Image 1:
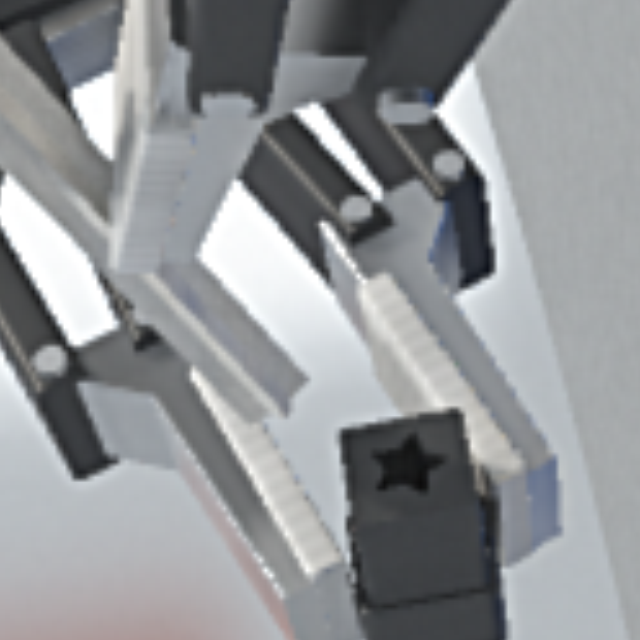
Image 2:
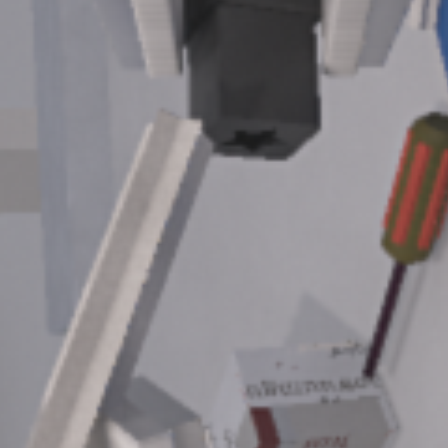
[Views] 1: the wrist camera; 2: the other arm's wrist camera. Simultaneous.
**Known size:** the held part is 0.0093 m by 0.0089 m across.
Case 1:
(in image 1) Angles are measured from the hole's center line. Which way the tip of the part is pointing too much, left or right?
It points too much to the right.

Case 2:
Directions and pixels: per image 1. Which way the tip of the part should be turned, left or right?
It should be turned to the left.

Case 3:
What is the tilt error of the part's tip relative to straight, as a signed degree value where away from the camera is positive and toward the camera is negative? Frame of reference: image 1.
-2°

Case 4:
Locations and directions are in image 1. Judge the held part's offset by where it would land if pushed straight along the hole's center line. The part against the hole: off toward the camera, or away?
away

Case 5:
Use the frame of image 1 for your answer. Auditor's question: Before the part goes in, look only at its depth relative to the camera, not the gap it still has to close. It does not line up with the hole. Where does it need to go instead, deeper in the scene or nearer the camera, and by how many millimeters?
Nearer the camera, 12.0 mm

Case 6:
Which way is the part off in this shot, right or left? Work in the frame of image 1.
It's off to the left.
